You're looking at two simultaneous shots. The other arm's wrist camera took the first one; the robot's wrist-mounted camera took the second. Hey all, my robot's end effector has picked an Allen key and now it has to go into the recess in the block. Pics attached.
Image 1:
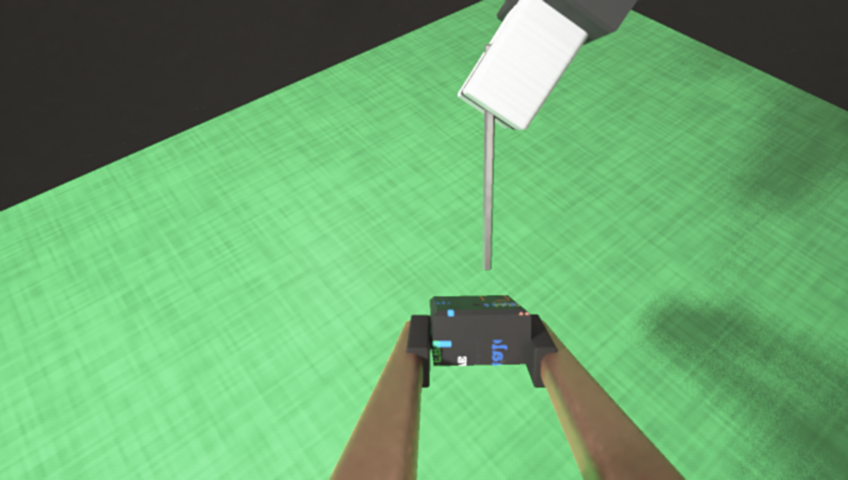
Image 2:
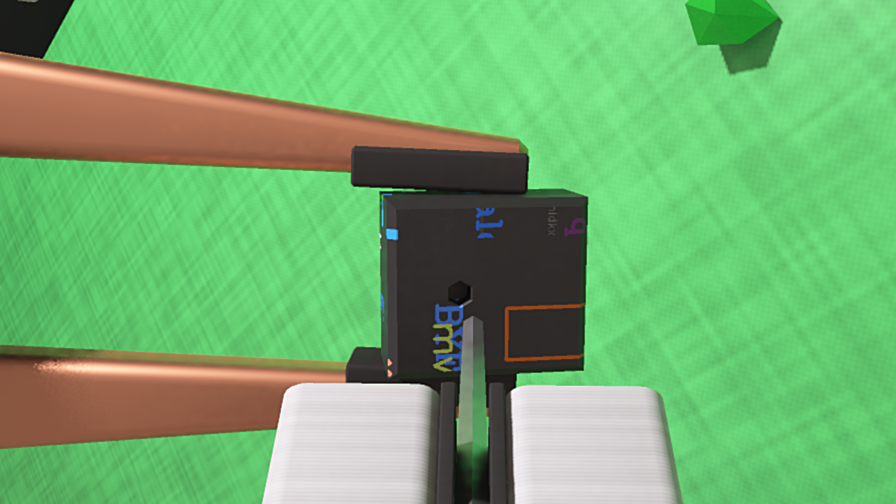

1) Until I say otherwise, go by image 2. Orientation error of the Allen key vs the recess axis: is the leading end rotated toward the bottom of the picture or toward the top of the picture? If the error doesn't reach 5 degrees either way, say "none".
none

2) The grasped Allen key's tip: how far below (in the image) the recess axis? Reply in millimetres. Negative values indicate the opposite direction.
+2.5

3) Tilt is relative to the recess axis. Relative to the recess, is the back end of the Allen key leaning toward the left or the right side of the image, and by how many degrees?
Toward the left side, 10 degrees

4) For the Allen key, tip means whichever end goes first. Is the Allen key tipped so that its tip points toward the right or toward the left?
Its tip points toward the right.

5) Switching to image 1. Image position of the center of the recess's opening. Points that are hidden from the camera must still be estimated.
(479, 304)

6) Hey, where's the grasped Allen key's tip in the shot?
(486, 269)

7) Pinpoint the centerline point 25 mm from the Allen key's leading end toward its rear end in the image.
(488, 188)

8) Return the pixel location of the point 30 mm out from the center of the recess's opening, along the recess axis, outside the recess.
(478, 207)

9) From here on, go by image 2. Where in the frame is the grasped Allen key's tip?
(473, 326)

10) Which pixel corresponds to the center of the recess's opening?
(460, 294)

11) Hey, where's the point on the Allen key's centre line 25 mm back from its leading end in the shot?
(472, 379)

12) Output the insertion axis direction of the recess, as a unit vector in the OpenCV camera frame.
[-0.15, -0.16, 0.98]

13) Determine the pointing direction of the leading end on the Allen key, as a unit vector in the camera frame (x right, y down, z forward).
[0.03, -0.16, 0.99]

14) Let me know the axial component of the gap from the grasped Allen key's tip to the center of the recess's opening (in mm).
10.8

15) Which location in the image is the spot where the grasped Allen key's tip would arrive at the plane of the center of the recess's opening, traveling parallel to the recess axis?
(460, 309)

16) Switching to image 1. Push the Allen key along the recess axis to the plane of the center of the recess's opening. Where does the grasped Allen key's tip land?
(487, 304)

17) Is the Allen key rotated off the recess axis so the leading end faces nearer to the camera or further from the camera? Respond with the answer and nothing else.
further

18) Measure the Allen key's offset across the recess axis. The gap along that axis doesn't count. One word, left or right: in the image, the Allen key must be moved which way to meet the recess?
left

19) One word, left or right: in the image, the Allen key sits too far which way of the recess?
right

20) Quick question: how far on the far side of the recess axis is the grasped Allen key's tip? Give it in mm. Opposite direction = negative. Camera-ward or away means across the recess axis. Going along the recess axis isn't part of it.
+0.4

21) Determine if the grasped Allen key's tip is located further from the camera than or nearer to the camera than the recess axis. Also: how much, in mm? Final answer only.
0.4 mm further
